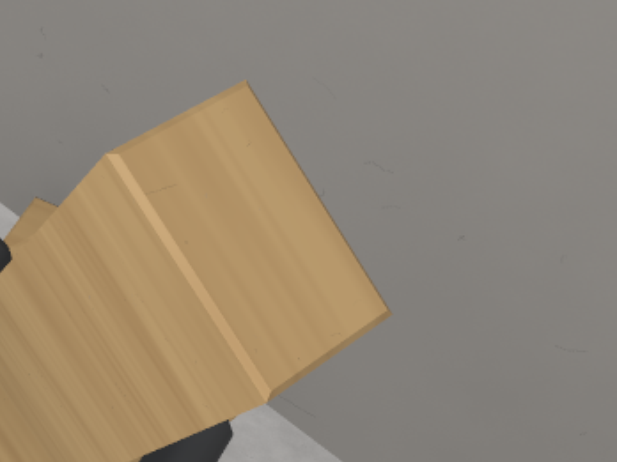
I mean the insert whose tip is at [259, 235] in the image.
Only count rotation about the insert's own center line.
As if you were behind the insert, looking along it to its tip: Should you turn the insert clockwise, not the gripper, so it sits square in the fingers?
Yes
